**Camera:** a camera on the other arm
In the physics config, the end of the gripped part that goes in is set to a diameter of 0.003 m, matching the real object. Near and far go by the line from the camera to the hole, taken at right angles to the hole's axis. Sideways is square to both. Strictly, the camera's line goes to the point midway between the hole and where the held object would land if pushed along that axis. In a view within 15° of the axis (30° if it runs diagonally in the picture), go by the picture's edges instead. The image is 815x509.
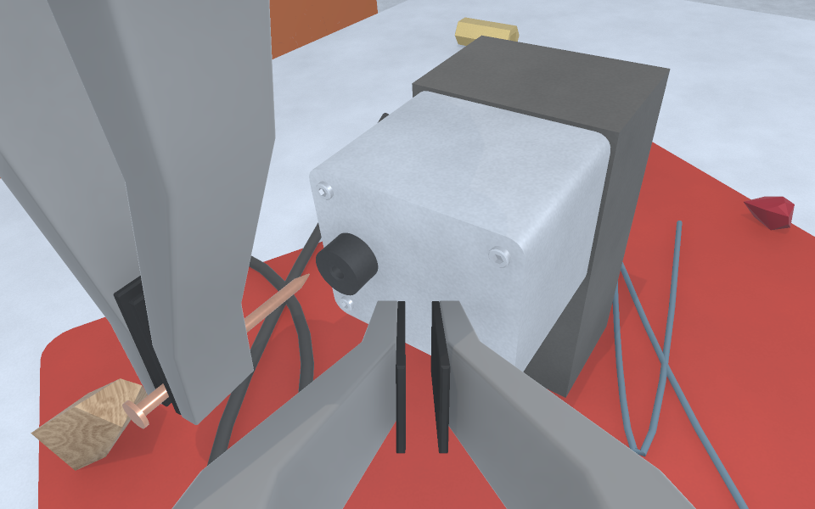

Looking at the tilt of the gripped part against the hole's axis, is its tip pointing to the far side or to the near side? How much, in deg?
Far side, 5°
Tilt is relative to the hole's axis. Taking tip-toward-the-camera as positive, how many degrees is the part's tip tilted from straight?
-5 degrees
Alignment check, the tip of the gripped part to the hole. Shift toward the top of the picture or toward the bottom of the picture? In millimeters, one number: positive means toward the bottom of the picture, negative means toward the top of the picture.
4.6
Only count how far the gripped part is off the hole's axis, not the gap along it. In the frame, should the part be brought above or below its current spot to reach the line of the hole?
Below
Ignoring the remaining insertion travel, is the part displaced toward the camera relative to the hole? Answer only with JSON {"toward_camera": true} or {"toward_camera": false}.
{"toward_camera": false}
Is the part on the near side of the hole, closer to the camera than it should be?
No
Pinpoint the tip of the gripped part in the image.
(309, 274)
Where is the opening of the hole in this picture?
(336, 273)
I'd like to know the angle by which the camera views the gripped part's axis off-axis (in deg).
58°
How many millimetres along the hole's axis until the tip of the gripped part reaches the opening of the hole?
3.7 mm
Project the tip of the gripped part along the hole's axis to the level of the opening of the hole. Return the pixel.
(318, 266)
